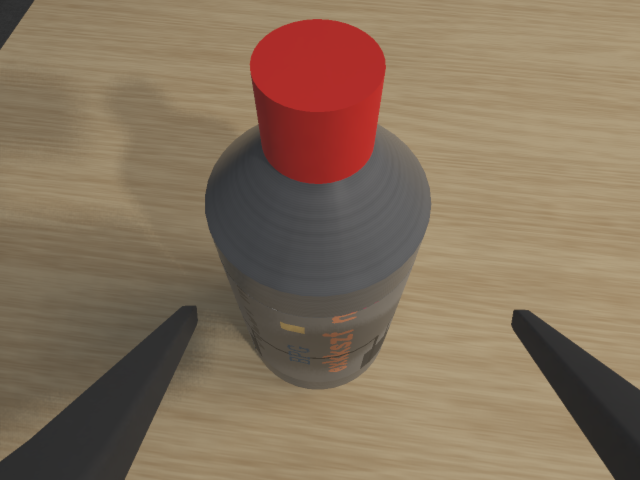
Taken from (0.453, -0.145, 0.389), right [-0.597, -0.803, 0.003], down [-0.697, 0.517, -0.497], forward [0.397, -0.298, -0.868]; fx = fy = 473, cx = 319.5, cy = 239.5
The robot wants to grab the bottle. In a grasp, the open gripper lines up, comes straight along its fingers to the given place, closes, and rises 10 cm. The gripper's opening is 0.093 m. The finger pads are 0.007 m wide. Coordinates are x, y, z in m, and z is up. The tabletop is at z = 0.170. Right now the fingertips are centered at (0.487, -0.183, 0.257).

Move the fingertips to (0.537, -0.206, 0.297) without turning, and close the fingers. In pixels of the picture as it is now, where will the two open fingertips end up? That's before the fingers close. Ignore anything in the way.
(150, 79) and (485, 83)

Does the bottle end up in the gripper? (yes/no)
yes
